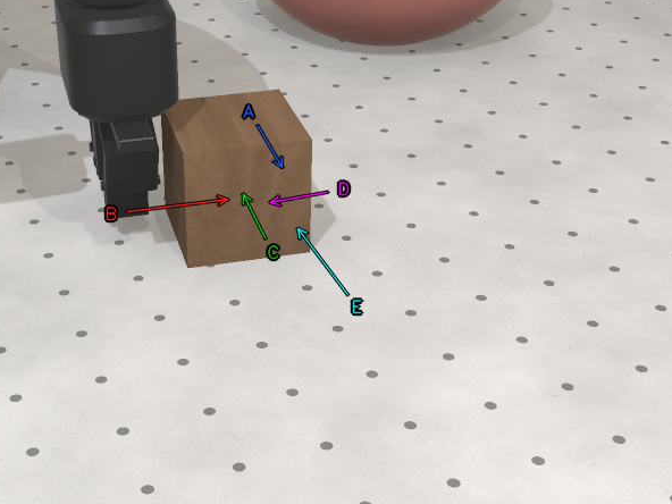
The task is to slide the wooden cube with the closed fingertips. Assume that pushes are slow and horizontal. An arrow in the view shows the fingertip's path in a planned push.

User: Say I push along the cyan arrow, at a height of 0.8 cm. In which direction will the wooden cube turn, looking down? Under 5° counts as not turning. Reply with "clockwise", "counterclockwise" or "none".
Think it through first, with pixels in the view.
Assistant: The push goes from (347, 294) to (297, 228).
In the view, it goes mostly up.
The center of mass is at (234, 176). Projected to the push's height, it's at (235, 214).
The push's line passes right of the center of mass.
Pushing up, right of the center of mass, turns it counterclockwise.
Answer: counterclockwise
